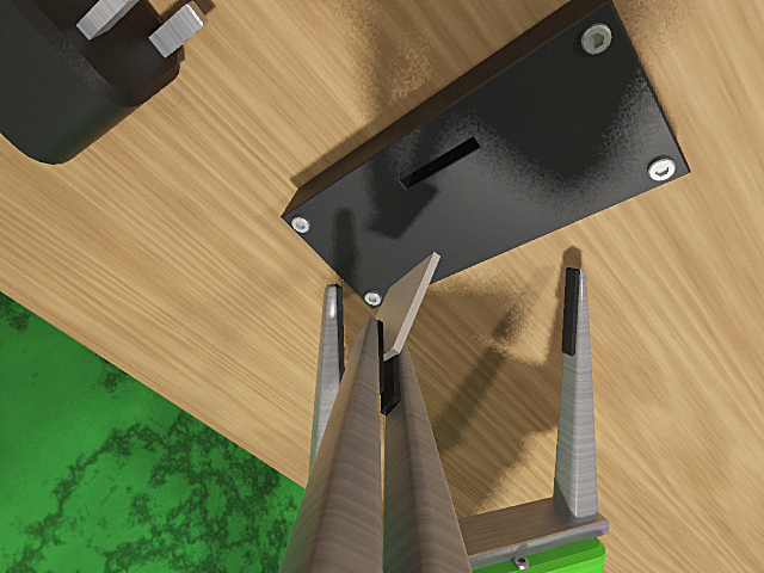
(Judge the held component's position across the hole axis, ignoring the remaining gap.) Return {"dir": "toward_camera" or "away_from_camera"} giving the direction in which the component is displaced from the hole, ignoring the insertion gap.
{"dir": "away_from_camera"}

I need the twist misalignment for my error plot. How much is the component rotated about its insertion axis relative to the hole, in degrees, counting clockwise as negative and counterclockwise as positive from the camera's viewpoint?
17°

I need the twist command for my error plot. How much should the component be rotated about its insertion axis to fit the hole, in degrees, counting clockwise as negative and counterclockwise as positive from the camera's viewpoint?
-17°

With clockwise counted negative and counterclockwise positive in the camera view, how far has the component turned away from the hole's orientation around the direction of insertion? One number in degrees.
+17°

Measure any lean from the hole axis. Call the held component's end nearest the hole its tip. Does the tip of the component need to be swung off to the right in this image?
No.

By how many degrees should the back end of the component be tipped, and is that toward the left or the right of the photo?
7°, toward the right.

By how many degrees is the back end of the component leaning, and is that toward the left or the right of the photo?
7°, toward the left.

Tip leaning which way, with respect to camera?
Toward the camera.
